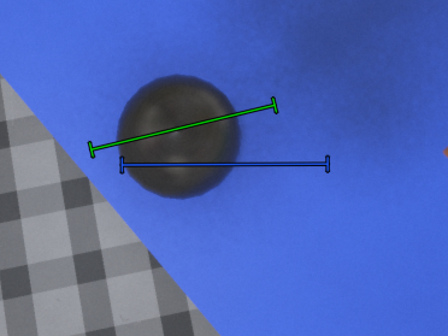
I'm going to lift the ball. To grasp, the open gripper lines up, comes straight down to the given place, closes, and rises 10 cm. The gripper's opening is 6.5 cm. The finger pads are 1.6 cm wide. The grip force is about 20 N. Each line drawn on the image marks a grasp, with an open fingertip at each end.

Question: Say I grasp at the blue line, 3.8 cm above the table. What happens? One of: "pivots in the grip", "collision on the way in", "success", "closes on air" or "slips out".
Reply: slips out
